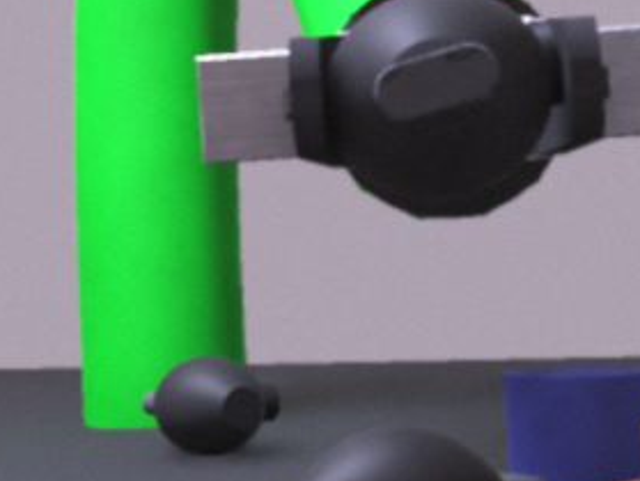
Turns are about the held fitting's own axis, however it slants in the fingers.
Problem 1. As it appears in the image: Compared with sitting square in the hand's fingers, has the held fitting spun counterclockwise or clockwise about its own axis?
Counterclockwise
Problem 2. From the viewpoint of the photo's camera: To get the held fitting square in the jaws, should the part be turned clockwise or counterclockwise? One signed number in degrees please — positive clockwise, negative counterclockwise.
+13
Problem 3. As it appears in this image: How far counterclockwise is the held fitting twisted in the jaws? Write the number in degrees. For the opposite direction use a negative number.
+13
